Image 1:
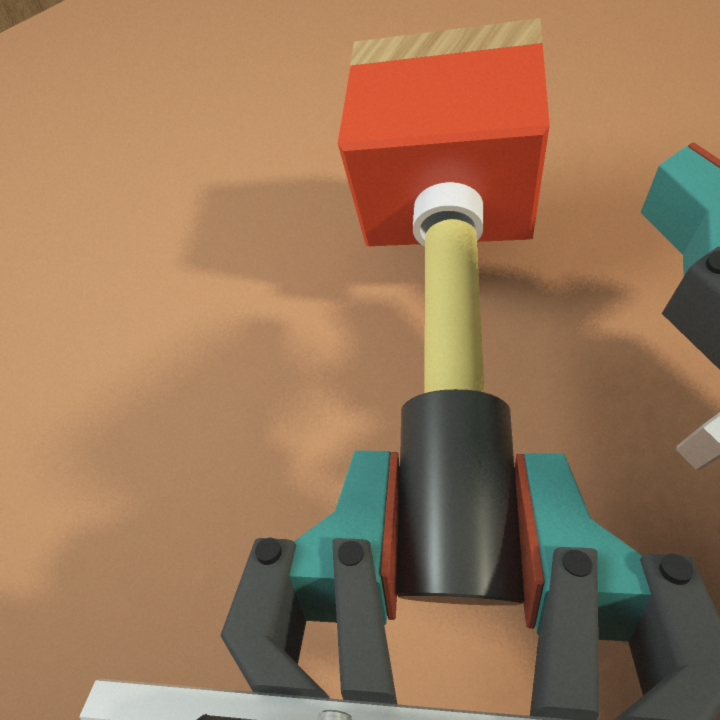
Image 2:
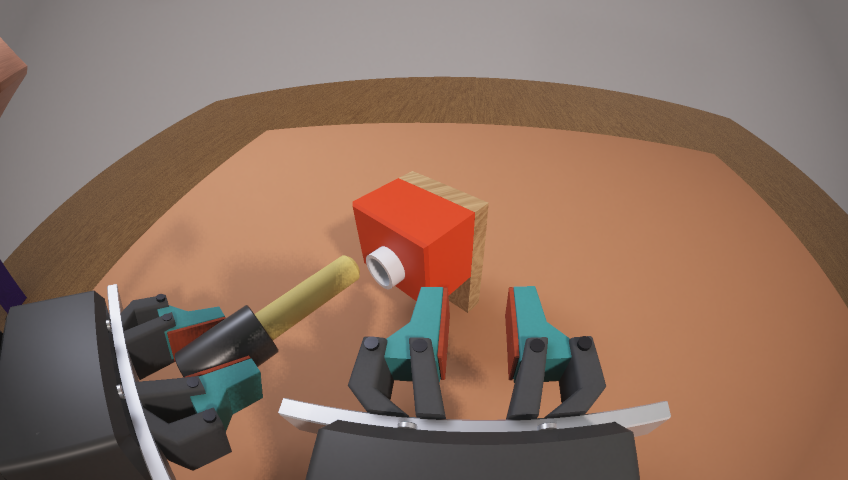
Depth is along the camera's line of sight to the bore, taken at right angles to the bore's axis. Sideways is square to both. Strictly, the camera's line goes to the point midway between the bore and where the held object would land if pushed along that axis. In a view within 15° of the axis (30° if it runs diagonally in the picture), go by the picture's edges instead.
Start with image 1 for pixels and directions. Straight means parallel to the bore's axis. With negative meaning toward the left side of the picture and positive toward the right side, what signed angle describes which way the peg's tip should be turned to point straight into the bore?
+2°
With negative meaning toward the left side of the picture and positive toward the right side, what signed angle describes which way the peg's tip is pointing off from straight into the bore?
-2°
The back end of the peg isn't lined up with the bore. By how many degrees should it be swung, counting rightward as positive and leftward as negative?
-2°
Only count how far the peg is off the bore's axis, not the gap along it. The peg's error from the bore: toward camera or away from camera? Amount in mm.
Toward camera, 16.6 mm.
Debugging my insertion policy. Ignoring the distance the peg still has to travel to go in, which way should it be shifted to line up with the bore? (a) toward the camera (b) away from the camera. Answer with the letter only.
b
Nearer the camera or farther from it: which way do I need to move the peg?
Farther from it.
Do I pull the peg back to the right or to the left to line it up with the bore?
left
